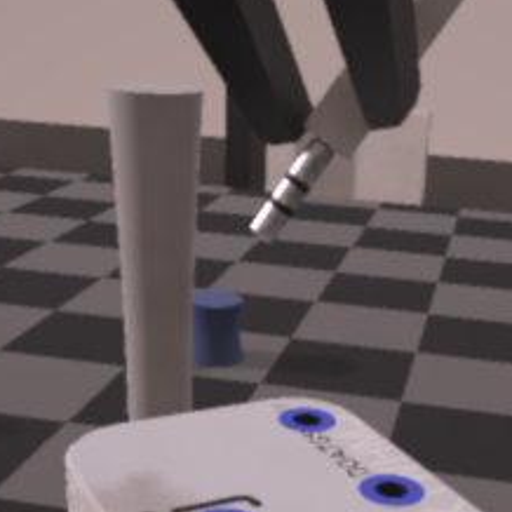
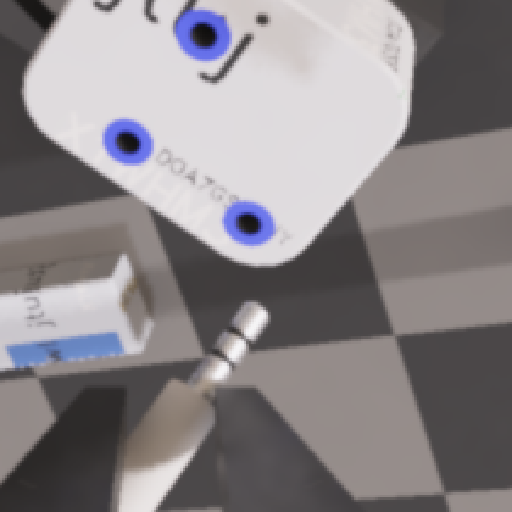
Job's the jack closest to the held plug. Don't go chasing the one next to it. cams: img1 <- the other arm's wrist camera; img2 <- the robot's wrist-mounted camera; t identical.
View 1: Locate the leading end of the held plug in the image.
(259, 237)
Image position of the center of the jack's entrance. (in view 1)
(307, 419)
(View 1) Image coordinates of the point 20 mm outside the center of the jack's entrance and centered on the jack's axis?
(314, 278)
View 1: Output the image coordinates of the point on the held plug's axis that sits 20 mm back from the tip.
(355, 101)
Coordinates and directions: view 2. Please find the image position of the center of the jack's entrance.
(248, 223)
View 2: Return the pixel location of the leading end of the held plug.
(258, 309)
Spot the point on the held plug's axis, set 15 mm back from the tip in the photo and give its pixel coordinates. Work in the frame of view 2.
(188, 406)
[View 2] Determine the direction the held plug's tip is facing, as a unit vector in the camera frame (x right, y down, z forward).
[0.59, -0.63, 0.50]
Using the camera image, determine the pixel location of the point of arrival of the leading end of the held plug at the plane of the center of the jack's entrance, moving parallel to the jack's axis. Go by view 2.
(288, 202)
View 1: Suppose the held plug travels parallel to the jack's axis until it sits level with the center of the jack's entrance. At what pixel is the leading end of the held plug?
(254, 420)
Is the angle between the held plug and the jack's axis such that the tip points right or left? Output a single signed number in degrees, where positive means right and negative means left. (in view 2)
18
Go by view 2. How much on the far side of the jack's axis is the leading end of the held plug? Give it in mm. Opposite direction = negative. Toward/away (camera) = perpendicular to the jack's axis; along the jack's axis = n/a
-5.7
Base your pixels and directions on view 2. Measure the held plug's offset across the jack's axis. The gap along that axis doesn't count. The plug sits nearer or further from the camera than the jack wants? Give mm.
Nearer, 5.7 mm.
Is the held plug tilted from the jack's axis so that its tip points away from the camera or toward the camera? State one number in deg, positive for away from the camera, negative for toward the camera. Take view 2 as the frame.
-29
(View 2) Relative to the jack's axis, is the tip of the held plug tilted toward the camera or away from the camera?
Toward
